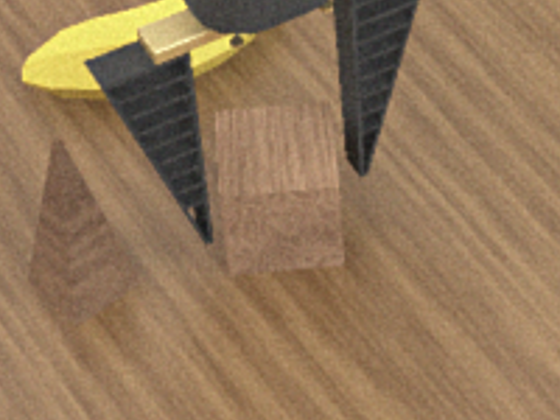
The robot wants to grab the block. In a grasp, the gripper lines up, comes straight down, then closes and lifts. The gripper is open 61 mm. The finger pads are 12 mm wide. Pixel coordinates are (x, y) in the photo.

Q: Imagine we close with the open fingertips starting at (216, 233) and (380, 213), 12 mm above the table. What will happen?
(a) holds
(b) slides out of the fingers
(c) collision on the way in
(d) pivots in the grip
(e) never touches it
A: a
